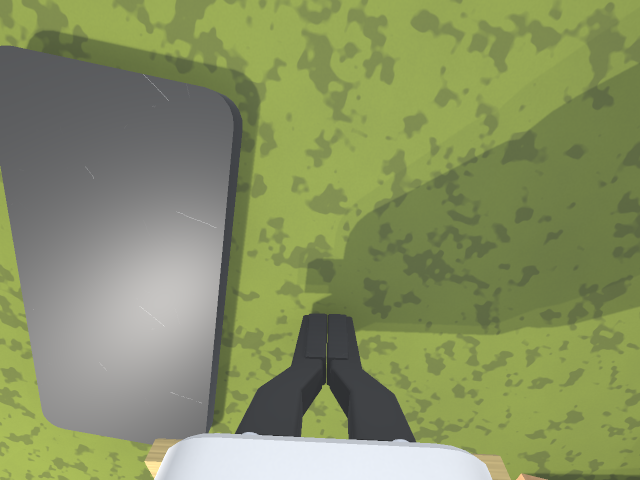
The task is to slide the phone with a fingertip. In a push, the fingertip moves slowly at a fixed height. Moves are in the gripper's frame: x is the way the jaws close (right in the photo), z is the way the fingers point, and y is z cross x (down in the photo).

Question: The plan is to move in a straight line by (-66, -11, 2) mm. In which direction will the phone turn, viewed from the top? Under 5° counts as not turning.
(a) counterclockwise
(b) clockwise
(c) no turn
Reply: c

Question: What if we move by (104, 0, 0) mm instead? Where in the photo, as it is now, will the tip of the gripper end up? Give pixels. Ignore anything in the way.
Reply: (586, 336)

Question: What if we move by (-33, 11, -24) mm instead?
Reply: (234, 396)

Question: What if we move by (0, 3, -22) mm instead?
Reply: (326, 382)
